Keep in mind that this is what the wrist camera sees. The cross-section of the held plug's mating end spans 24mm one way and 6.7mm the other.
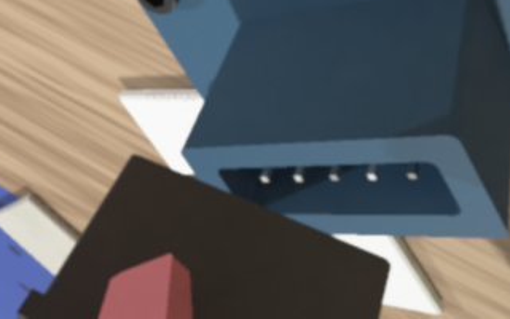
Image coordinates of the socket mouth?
[330, 190]
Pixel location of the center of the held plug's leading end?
[251, 225]
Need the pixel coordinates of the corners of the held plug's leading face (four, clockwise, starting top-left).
[131, 149], [393, 258], [380, 305], [132, 196]
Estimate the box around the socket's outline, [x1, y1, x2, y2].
[214, 161, 464, 215]
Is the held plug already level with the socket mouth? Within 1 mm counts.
no
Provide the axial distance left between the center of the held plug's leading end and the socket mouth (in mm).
10 mm
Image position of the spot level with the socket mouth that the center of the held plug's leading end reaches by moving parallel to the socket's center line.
[283, 133]
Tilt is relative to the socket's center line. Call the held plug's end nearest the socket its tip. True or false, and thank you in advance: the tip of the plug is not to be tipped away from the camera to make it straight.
True
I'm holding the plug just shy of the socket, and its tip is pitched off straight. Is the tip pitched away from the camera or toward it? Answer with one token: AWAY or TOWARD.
AWAY
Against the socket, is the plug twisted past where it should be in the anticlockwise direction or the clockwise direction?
clockwise
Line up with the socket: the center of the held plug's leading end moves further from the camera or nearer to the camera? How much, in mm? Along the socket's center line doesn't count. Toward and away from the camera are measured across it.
further, 6 mm
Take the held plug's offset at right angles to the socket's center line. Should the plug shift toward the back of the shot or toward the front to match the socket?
Toward the back
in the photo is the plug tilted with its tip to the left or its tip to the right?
right
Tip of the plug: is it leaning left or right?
Right.
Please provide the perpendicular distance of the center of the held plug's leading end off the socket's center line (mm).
8 mm
